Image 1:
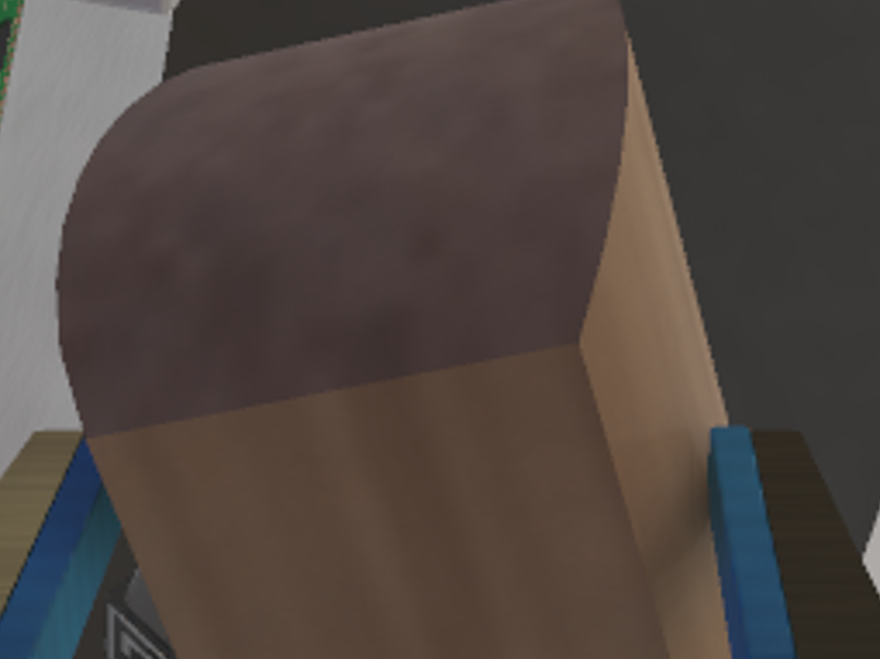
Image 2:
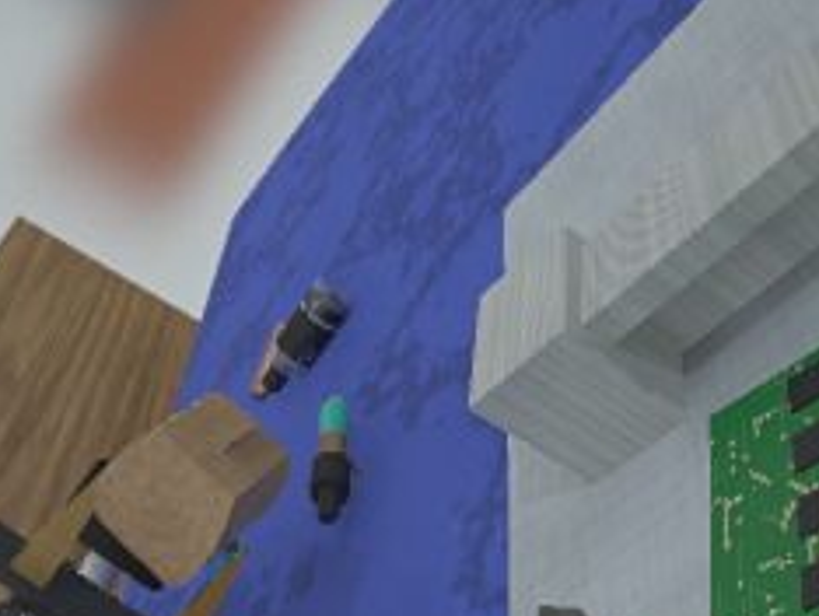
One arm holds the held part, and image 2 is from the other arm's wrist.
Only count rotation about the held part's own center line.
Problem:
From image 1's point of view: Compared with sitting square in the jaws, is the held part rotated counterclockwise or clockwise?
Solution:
Counterclockwise

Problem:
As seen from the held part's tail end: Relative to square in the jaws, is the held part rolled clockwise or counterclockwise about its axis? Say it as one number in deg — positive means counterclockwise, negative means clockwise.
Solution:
14

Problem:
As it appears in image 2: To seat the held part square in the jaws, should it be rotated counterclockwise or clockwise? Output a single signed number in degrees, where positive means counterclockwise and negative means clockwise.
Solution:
14

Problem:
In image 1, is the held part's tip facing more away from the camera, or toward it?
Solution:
Away
